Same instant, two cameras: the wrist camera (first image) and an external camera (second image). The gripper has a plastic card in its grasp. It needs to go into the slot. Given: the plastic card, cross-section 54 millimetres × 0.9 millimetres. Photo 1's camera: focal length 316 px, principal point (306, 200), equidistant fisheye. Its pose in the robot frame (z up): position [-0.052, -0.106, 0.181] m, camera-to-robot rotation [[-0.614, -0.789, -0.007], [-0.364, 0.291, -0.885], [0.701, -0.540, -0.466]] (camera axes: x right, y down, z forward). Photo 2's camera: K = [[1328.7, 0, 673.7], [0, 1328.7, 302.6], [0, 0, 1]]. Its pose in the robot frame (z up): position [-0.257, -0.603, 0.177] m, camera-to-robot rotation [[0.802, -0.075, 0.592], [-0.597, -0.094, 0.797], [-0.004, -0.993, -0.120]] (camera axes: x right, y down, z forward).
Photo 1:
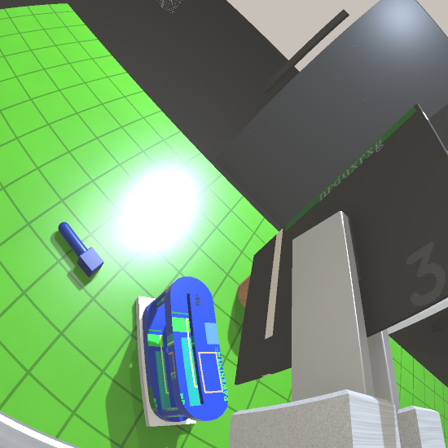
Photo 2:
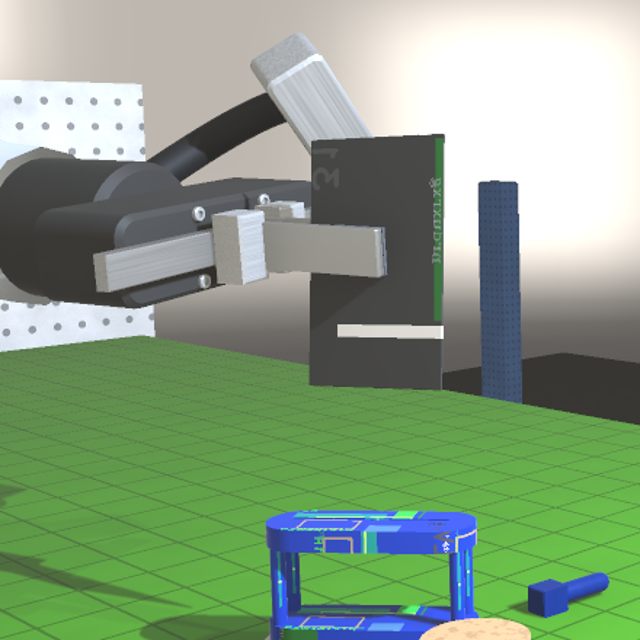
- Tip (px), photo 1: (245, 313)
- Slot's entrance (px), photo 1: (193, 346)
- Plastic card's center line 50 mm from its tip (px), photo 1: (338, 247)
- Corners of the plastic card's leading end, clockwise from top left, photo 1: (253, 258), (254, 259), (237, 381), (234, 380)
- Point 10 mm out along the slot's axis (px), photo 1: (203, 342)
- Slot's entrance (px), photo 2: (370, 518)
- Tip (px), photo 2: (374, 387)
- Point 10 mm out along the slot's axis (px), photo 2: (370, 490)
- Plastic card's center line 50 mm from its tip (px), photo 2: (375, 242)
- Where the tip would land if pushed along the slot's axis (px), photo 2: (378, 517)
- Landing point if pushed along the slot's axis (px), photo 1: (189, 342)

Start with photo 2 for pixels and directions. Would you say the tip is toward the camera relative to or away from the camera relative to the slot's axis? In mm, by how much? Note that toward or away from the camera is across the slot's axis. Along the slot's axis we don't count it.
Away, 1.3 mm

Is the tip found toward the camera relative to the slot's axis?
No

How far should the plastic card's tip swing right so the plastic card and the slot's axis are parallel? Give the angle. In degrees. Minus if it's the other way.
2

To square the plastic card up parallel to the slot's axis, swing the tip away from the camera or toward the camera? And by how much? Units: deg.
Away, 7°

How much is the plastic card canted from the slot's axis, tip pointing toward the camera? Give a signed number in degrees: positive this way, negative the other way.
7

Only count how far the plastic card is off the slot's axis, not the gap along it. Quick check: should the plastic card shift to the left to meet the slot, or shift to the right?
It should shift to the left.

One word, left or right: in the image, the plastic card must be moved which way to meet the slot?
left

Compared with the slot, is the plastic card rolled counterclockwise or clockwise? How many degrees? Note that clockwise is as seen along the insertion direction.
Clockwise, 19°

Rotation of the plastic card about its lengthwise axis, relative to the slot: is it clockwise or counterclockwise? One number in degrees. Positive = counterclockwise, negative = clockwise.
-19
